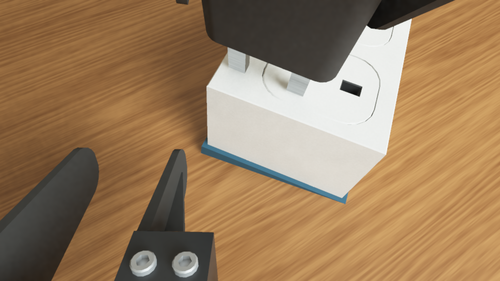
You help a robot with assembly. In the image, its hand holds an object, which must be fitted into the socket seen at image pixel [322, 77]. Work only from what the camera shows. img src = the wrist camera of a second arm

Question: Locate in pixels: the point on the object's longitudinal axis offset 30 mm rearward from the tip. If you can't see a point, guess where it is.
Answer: [277, 23]
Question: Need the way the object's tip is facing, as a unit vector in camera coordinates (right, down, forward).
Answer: [-0.04, 0.30, 0.95]
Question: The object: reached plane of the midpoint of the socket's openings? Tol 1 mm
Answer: Yes
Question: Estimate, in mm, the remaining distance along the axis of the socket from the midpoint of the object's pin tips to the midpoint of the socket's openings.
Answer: 1 mm
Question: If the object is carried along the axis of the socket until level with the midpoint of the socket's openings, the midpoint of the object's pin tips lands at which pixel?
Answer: [266, 79]
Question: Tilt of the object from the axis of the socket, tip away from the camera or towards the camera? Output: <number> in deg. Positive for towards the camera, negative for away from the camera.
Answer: -13
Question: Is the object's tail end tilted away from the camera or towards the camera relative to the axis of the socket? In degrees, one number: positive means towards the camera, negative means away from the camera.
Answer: 13
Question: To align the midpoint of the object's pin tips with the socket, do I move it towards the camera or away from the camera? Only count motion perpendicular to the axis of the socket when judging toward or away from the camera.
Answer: Away
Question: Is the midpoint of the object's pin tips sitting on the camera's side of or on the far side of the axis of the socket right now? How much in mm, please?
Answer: Camera's side, 9 mm
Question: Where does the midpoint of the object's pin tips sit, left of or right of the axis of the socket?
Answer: Left
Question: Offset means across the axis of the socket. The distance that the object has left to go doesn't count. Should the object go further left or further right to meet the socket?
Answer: right
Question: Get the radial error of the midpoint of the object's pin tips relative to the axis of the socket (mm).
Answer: 21 mm
